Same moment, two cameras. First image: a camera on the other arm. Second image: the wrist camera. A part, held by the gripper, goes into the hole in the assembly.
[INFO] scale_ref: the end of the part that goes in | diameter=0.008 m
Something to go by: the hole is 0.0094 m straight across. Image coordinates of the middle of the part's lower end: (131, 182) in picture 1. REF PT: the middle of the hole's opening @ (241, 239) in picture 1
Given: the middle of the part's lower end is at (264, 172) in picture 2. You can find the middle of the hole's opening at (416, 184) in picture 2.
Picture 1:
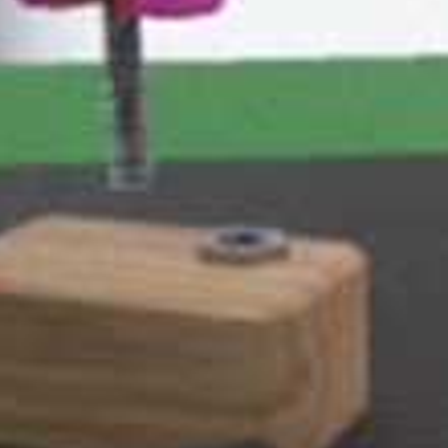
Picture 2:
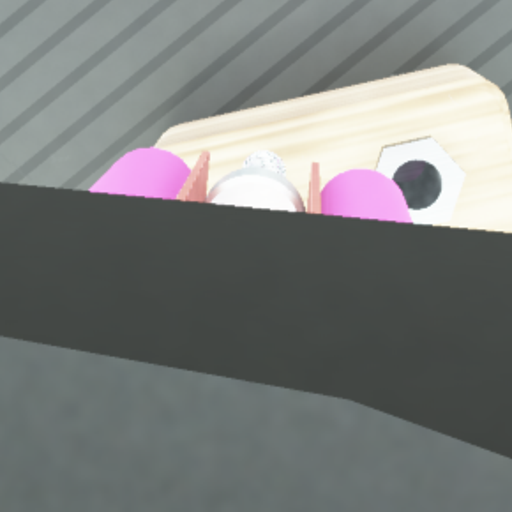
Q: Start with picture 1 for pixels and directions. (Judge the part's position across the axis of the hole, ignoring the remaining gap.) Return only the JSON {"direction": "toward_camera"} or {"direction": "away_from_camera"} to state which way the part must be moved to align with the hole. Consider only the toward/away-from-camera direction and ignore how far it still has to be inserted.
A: {"direction": "toward_camera"}
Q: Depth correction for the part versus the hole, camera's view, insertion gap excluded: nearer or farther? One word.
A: nearer
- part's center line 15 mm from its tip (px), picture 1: (126, 102)
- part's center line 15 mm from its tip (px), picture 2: (260, 188)
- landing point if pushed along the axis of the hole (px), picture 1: (133, 215)
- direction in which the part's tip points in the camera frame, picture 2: [0.00, -0.13, 0.99]
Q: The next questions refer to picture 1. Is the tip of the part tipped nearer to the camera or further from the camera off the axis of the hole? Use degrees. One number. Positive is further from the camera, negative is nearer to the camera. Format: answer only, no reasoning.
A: -1
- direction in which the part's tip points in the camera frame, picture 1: [0.02, 0.93, 0.37]
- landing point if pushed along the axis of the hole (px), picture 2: (264, 166)
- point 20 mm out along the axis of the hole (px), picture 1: (238, 127)
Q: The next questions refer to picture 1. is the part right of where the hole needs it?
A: no
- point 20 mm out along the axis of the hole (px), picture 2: (429, 207)
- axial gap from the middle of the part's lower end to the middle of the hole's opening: 6 mm
